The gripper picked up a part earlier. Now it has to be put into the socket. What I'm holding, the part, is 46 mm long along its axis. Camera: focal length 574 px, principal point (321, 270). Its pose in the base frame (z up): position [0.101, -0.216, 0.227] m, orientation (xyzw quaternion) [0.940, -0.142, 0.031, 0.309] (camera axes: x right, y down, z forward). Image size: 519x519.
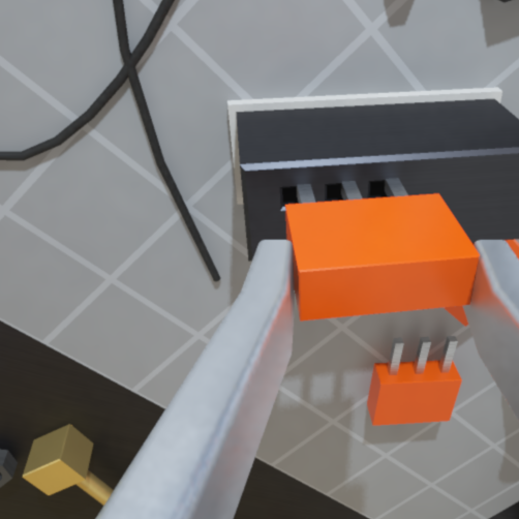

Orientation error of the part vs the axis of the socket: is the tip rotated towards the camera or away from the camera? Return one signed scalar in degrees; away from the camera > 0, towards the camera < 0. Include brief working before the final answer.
If it were straight, the part would be seen about 29° from end-on
It's seen about 29° from end-on
Its back end leans 29 - 29 = 0°
Answer: 0
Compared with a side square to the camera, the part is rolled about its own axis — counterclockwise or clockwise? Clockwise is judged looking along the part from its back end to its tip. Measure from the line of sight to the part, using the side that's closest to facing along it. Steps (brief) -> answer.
Across its tip, its midline runs from (297, 190) to (397, 183)
Square to the camera, that would run from (300, 206) to (395, 167)
So it's rolled about 21° clockwise
Answer: clockwise
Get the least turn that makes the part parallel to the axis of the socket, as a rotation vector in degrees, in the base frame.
[0, 0, 0]
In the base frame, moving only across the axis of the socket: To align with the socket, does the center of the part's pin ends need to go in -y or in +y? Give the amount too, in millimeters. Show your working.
Move right ≈ -3.4 mm, along [1.00, 0.09, 0.00]
Move away from the camera ≈ 1.1 mm, along [0.09, -1.00, 0.00]
y: -3.4 × 0.09 + 1.1 × -1.0 = -1.4 mm
Answer: 1.4 mm -y
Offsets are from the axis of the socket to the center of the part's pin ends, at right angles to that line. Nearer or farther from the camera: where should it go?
farther
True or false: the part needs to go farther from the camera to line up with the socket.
True
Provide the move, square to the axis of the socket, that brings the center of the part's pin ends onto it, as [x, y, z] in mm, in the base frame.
[-3.3, -1.4, 0.0]
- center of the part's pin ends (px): (348, 187)
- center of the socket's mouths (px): (337, 195)
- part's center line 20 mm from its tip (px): (363, 225)
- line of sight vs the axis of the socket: 29°
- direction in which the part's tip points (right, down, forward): [-0.15, -0.57, 0.81]
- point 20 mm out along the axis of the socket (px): (351, 233)
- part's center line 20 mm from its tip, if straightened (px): (363, 225)
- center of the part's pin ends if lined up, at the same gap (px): (337, 195)
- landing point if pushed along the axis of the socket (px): (347, 187)
